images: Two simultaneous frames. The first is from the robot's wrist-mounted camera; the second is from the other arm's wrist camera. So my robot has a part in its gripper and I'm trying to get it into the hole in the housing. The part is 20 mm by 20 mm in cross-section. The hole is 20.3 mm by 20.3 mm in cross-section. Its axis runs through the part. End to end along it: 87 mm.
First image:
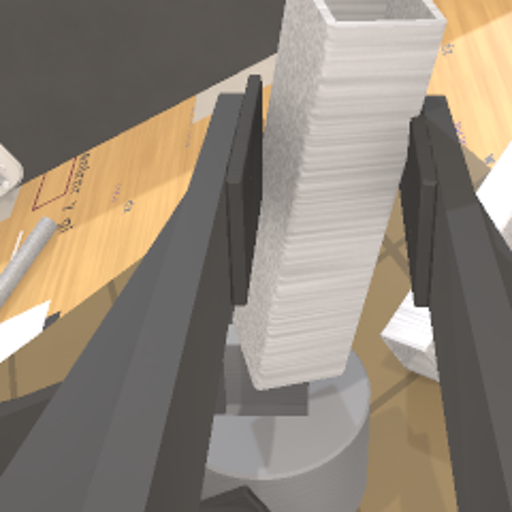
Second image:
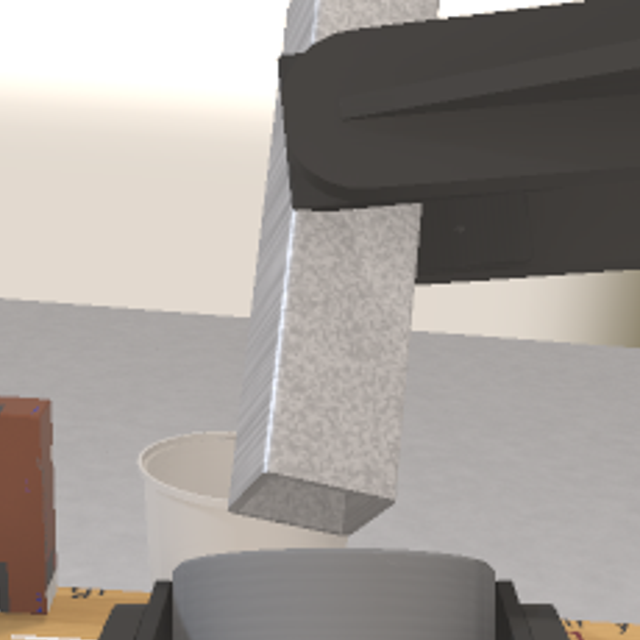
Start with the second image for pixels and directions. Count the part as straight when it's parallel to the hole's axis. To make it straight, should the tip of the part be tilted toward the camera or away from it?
The tip should be tilted 10° away from the camera.
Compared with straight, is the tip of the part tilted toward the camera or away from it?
The tip is tilted 10° toward the camera.
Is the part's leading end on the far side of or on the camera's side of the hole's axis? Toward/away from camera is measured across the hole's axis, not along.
Far side
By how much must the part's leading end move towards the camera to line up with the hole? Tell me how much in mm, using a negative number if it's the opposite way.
5.6
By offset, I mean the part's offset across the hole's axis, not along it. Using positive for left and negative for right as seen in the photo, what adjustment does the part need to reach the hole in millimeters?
-0.7 mm
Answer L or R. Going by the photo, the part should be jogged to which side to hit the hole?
R
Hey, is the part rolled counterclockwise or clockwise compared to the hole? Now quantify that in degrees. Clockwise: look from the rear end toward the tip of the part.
Counterclockwise, 20°
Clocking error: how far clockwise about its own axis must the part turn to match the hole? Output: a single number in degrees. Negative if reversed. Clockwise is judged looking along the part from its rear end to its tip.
20
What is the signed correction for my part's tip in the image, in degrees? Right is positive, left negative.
6°
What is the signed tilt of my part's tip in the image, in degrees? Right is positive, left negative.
-6°
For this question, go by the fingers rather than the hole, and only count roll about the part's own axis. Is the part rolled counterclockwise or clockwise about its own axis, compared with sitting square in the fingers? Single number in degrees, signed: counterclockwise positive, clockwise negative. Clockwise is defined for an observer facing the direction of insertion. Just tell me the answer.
20
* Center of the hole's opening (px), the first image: (263, 378)
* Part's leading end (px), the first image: (287, 344)
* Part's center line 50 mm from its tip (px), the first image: (327, 170)
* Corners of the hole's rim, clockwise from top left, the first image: (222, 344), (310, 345), (307, 415), (211, 415)
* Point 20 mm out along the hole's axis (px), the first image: (259, 311)
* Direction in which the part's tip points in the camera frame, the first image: [-0.18, 0.78, 0.60]
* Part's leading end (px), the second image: (309, 506)
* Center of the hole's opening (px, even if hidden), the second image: (313, 567)
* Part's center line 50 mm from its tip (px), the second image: (340, 200)
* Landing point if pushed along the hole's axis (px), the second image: (308, 572)
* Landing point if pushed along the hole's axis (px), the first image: (288, 376)
